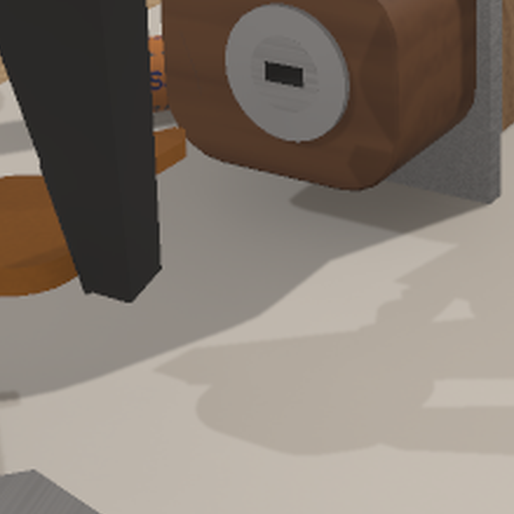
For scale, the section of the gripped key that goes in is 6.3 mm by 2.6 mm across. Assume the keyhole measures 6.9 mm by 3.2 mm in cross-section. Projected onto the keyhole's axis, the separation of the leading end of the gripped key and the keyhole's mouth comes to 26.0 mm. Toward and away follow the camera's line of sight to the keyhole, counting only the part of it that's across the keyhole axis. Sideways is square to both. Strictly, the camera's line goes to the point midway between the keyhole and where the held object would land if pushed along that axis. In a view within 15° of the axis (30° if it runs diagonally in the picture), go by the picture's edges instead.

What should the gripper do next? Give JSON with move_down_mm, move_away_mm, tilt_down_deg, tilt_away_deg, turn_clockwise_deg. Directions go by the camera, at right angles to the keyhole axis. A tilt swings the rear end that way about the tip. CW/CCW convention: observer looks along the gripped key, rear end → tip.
{"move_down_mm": -0.1, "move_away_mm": -0.2, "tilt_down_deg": 0, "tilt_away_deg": 0, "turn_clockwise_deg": 0}
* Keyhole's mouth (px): (284, 74)
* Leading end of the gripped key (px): (180, 136)
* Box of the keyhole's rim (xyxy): [264, 60, 303, 88]
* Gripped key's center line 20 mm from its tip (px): (88, 191)
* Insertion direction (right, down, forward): [0.51, -0.30, 0.81]
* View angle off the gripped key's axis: 43°
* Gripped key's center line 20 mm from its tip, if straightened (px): (87, 191)
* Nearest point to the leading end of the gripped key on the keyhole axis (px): (180, 135)
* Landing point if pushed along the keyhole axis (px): (283, 75)
